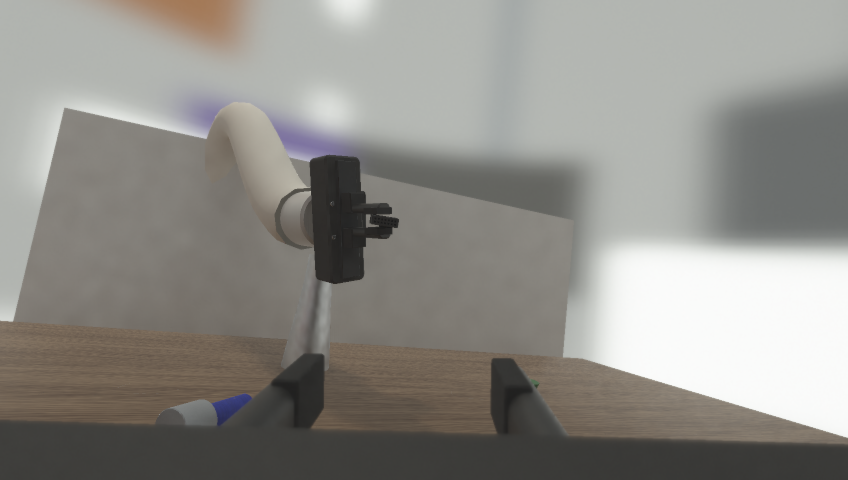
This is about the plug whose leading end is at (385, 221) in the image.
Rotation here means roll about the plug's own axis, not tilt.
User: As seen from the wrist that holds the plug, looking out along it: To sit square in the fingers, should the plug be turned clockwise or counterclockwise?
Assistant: Clockwise
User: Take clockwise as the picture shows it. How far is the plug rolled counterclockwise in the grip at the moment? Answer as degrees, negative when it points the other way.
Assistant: -11
